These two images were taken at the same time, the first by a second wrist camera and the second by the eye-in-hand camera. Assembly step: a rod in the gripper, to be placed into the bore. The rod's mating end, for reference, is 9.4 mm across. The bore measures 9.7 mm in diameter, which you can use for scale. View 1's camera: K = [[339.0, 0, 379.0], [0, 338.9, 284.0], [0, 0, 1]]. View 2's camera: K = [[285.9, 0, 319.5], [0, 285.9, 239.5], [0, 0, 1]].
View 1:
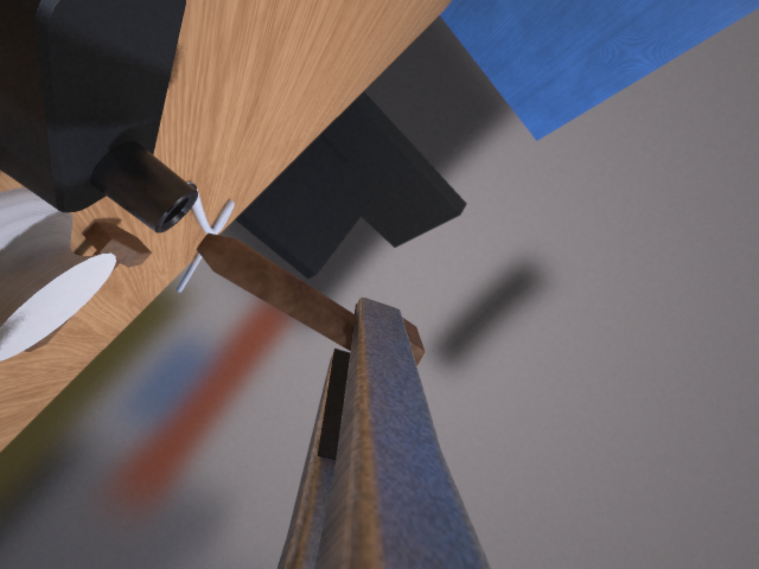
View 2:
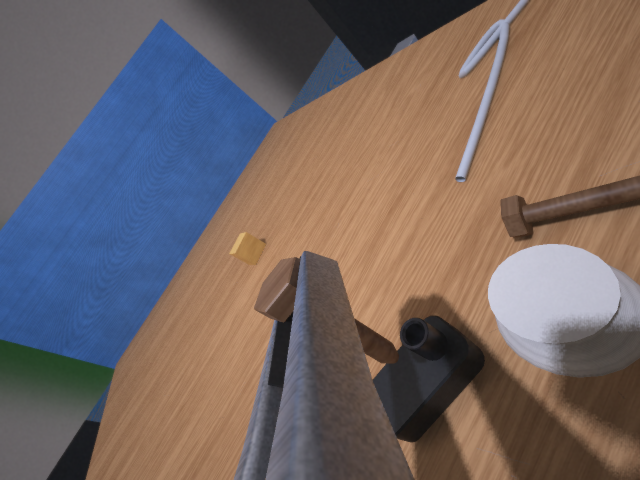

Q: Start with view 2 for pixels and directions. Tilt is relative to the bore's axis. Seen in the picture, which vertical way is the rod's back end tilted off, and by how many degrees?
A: Up, 3°

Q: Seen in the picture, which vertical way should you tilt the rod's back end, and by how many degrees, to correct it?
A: Down, 3°

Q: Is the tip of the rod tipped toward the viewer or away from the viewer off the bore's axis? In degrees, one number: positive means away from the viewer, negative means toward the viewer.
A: -7

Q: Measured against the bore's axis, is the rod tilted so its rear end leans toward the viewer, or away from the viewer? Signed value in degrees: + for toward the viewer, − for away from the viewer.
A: -7

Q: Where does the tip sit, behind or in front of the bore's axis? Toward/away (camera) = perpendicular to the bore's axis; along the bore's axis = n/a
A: in front

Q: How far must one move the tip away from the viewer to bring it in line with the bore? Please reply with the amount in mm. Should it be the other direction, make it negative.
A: +5
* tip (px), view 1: (202, 241)
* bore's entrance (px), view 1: (178, 212)
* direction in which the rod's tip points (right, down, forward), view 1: [-0.75, -0.53, -0.39]
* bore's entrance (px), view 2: (413, 332)
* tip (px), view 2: (394, 357)
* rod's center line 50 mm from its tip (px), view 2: (301, 300)
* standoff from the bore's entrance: 11 mm
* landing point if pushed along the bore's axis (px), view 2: (409, 365)
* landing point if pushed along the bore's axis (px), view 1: (160, 208)
